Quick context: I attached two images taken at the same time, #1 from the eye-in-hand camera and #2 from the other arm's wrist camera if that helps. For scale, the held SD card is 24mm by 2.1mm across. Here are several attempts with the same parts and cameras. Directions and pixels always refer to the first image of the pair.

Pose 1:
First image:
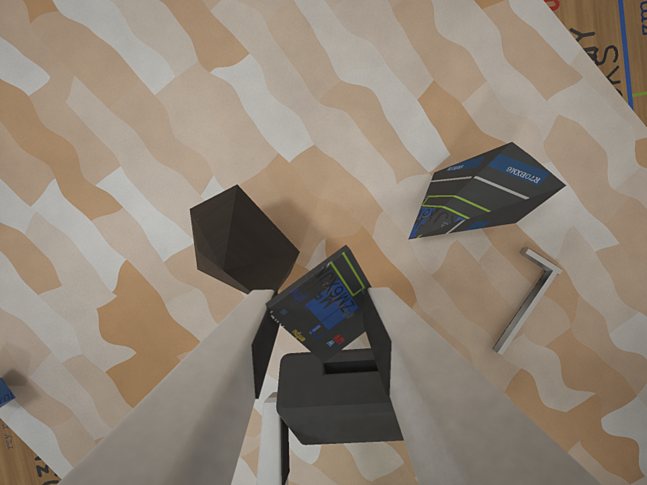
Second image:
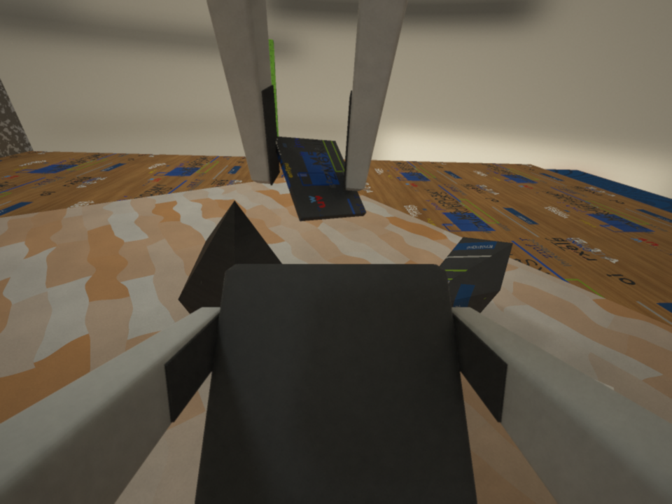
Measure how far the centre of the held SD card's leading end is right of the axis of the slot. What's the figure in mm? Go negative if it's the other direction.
-2
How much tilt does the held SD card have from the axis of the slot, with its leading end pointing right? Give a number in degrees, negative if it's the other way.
+19
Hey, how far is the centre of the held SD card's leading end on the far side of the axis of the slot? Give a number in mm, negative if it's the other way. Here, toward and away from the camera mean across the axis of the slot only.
+1
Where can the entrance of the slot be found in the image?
x=360, y=365
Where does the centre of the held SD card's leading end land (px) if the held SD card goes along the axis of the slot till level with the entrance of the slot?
x=355, y=362

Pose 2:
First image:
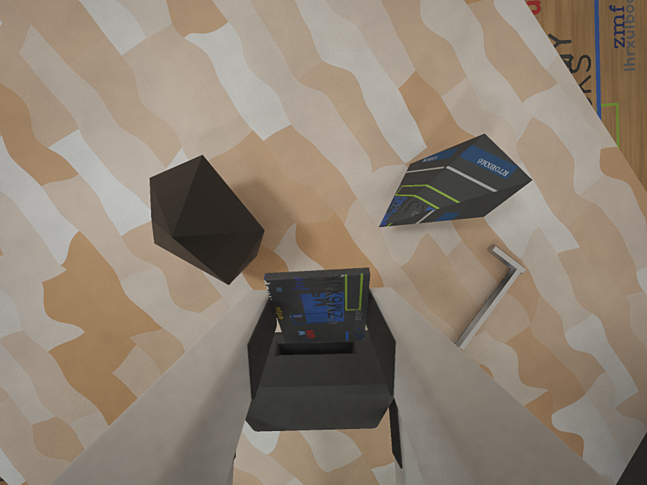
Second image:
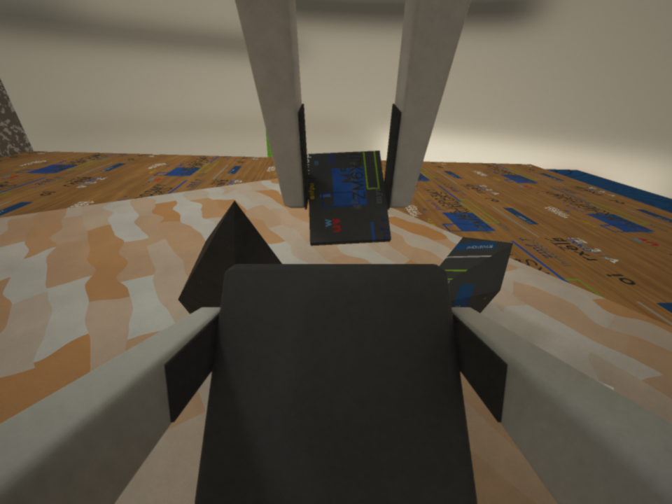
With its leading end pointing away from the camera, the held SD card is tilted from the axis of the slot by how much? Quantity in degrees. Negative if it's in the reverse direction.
0
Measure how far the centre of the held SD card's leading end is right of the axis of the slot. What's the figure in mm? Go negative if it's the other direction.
+3
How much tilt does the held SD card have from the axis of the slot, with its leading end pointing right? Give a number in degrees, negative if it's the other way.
+3
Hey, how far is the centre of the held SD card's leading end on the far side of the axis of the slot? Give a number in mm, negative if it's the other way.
-2
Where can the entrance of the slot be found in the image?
x=315, y=347
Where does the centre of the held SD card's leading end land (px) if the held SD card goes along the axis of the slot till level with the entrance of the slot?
x=324, y=352

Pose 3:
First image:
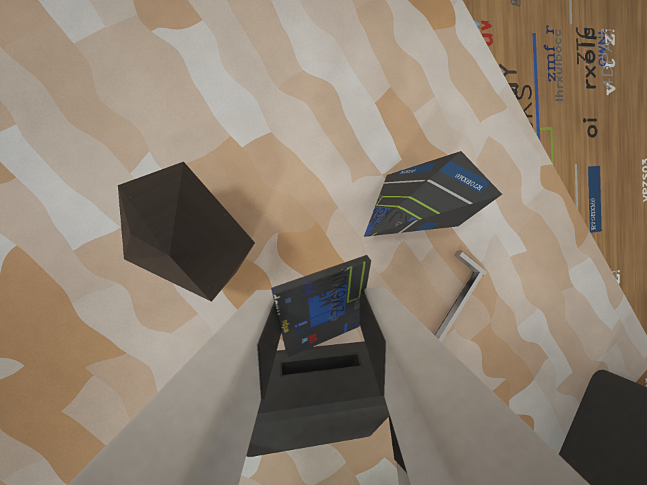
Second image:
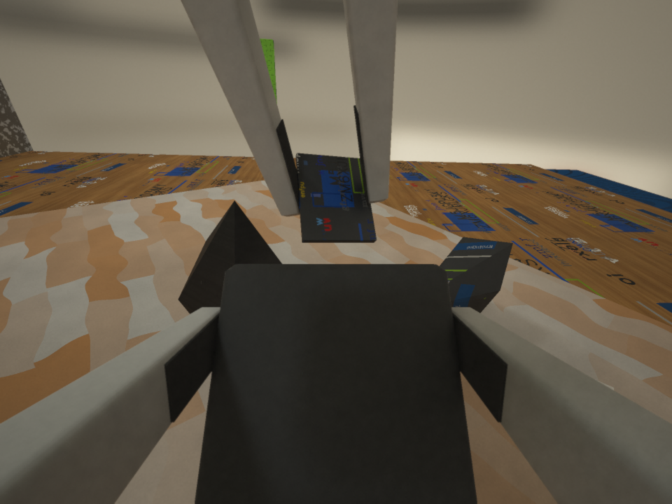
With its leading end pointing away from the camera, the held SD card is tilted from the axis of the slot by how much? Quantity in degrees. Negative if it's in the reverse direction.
+2
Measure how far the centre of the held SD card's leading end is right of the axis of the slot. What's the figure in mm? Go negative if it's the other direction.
-1
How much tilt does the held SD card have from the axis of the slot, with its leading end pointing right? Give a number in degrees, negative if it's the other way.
+6
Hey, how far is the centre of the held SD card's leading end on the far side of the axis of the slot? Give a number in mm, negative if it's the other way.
+3
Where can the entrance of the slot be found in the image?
x=321, y=363
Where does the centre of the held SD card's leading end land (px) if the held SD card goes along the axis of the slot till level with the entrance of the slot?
x=320, y=355

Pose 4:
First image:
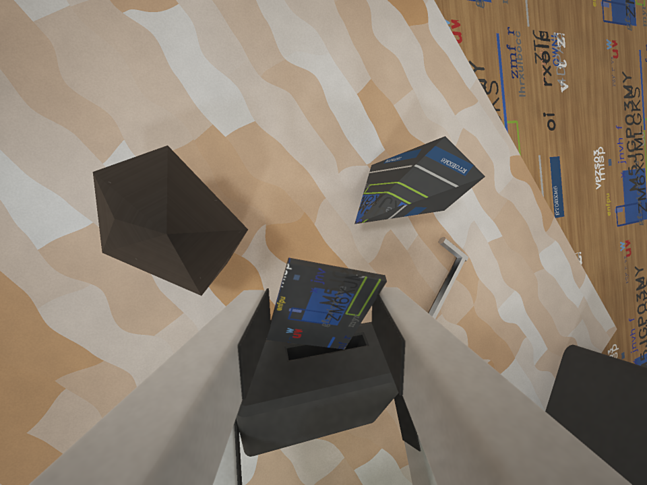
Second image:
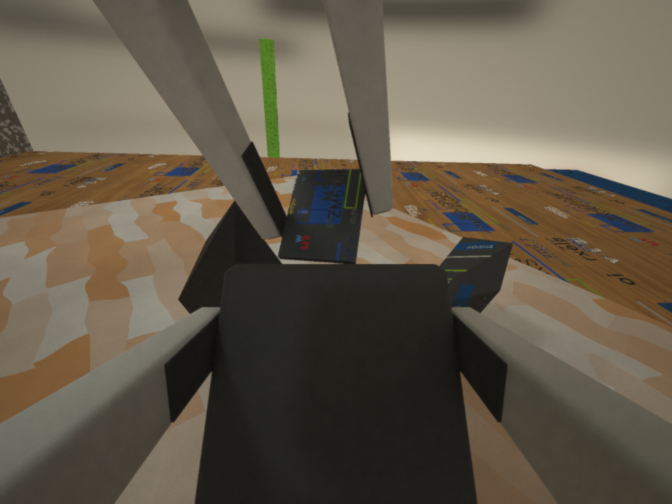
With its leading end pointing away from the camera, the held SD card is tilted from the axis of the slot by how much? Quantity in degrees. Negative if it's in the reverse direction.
-4
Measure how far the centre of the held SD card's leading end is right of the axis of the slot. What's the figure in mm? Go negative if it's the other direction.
-7
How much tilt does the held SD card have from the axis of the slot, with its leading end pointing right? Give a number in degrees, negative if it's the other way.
-7
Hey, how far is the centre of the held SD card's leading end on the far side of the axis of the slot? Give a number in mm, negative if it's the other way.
-3
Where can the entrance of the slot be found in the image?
x=327, y=345
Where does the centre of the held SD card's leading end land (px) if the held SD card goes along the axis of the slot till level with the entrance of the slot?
x=305, y=349

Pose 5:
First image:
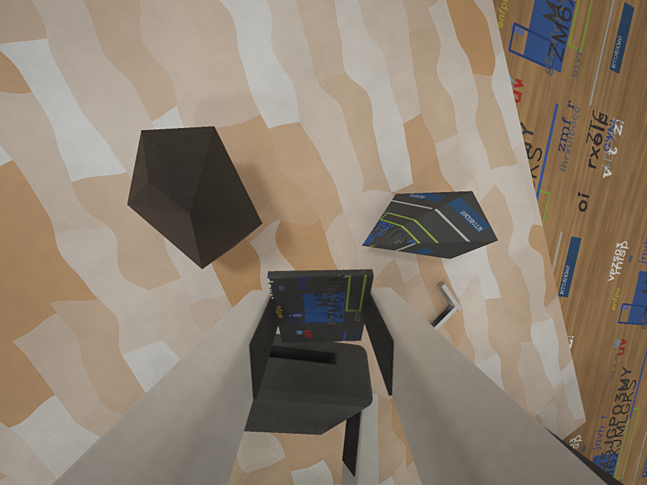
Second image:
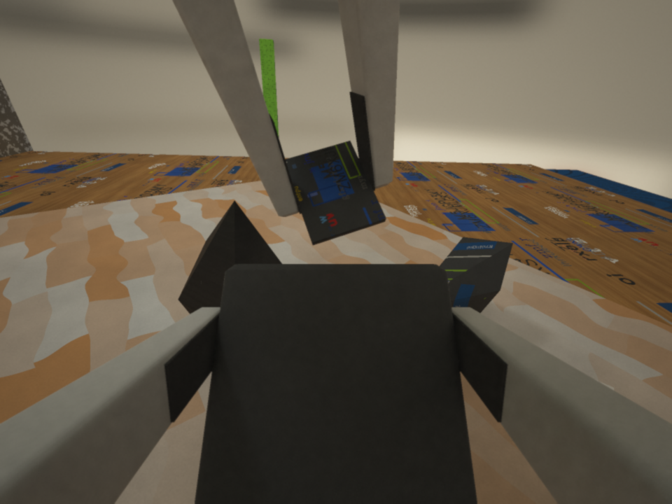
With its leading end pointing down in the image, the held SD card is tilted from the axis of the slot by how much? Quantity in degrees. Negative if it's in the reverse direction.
+1
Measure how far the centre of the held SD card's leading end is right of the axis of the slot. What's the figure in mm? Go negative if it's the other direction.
+3
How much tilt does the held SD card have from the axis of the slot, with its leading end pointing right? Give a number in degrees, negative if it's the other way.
+20
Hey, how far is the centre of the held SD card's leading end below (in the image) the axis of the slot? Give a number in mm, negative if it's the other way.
0
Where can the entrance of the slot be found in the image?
x=300, y=353
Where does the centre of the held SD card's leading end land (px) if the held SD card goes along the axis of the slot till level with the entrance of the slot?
x=308, y=356
